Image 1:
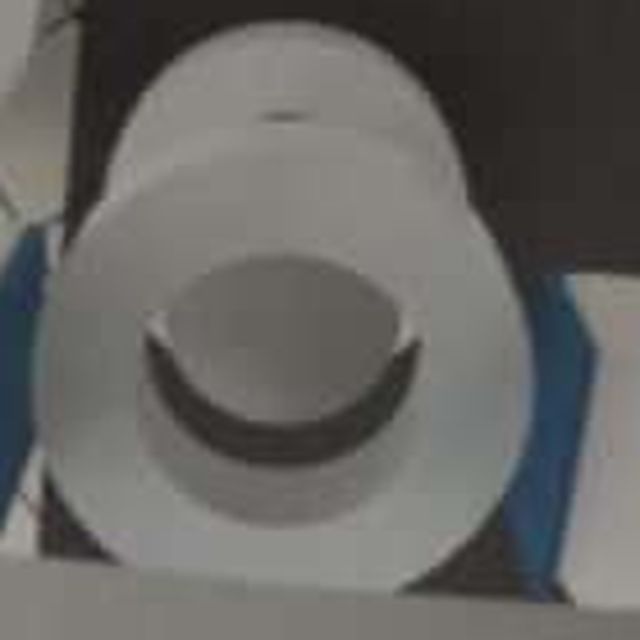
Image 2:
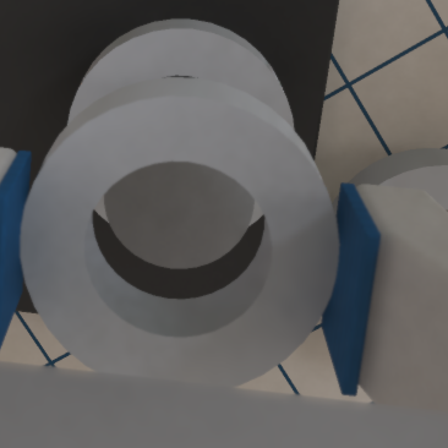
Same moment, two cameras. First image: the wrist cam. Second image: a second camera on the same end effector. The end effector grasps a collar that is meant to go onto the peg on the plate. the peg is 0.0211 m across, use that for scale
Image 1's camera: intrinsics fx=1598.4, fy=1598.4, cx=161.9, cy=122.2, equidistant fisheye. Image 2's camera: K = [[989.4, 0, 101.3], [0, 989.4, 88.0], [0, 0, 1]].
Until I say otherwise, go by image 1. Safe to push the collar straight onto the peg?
Yes. It's lined up and straight, so guide it straight on.
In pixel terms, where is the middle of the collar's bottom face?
(282, 345)
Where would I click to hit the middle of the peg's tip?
(283, 313)
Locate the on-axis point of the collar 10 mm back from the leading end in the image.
(281, 390)
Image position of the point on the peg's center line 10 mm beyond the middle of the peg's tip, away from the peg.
(282, 354)
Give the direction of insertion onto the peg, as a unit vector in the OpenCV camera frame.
[0.08, -0.22, 0.97]
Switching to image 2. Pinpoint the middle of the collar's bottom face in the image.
(178, 219)
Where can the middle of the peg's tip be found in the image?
(178, 198)
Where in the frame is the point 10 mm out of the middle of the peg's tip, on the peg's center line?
(178, 223)
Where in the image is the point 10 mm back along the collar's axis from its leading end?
(177, 247)
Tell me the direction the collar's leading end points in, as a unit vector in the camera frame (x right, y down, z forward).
[0.08, -0.22, 0.97]
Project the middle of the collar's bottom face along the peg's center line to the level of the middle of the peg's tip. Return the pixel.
(178, 199)
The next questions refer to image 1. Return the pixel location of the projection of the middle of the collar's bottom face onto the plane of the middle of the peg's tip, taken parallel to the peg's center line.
(283, 312)
